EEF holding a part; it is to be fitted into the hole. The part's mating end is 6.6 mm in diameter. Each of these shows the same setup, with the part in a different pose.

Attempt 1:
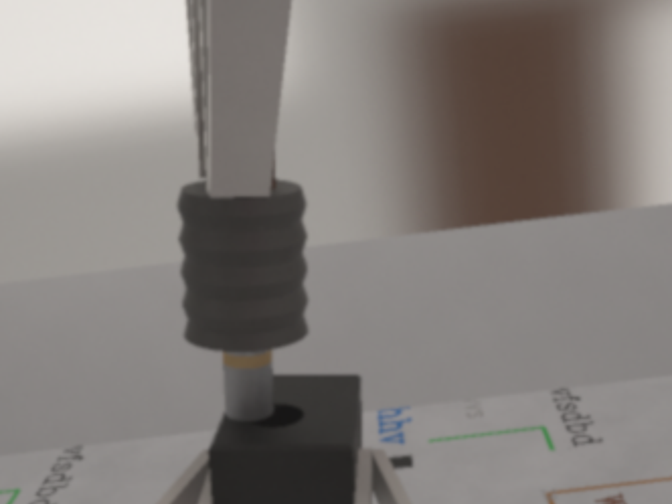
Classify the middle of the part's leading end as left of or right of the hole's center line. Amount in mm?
left, 3.6 mm

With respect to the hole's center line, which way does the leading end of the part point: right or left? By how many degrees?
left, 1°

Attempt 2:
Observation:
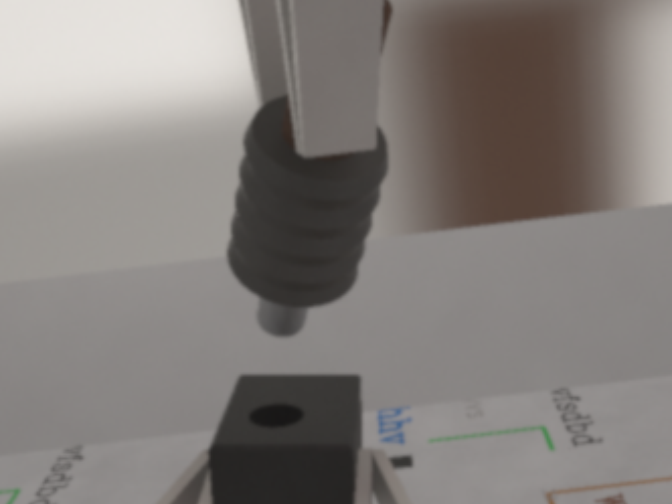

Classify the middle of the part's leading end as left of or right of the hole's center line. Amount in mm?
right, 1.1 mm

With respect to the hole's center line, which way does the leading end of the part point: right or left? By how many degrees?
left, 10°

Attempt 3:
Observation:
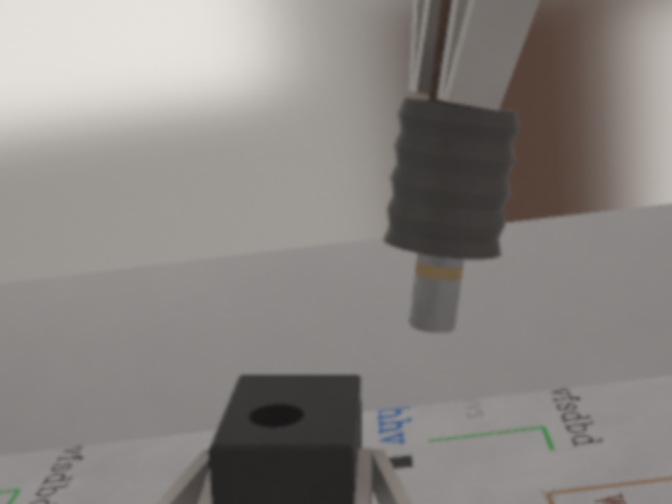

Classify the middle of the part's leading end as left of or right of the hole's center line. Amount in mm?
right, 21.7 mm

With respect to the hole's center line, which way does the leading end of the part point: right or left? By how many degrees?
left, 7°

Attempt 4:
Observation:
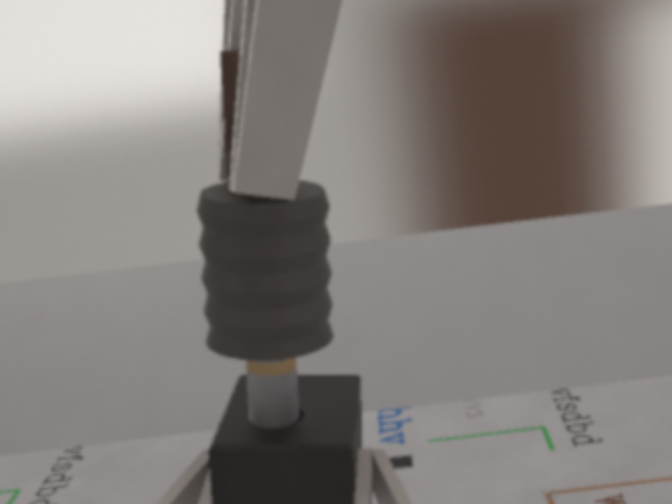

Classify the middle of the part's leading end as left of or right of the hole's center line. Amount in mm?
left, 0.3 mm

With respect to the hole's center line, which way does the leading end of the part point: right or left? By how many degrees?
0°

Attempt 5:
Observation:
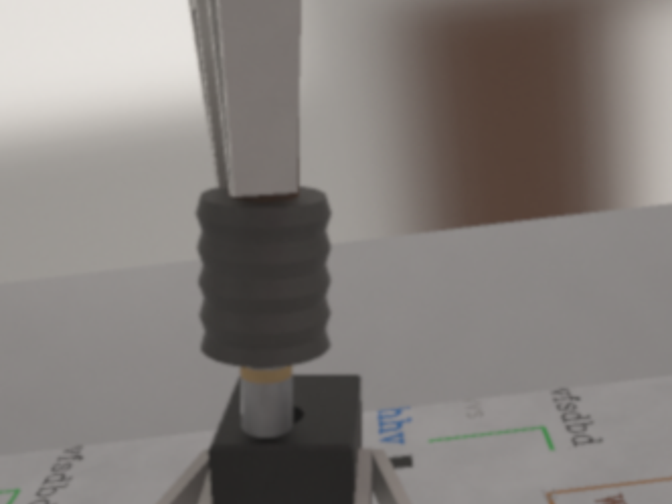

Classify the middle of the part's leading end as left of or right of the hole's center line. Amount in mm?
left, 1.3 mm

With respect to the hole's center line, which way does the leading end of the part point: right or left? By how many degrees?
left, 2°
